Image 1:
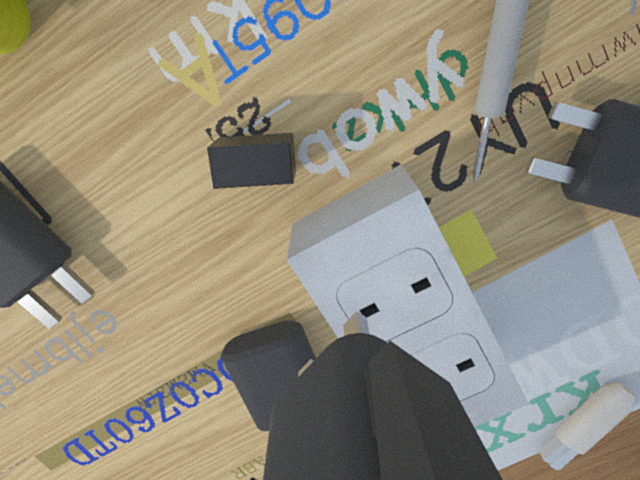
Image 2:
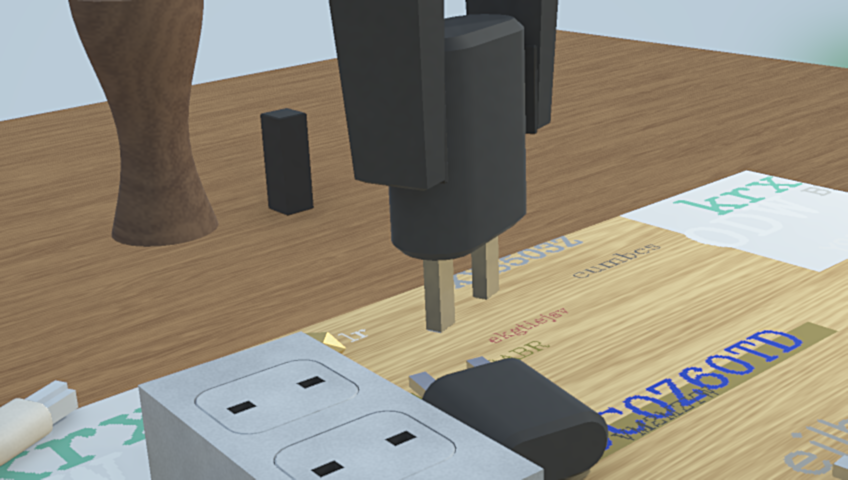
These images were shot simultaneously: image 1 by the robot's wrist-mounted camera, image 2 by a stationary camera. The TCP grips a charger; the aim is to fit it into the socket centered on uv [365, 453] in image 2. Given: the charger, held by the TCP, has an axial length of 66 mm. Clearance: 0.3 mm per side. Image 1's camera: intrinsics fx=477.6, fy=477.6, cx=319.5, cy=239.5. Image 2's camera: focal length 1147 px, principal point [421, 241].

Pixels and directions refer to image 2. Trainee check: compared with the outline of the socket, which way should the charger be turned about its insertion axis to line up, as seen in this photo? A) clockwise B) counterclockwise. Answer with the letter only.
A
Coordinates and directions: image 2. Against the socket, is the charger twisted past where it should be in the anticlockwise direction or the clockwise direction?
anticlockwise
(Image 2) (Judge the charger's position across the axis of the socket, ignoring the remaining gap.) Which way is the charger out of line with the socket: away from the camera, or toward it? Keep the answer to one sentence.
It is out of line toward the camera.
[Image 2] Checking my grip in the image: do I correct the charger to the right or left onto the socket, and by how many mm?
Left, 25.4 mm
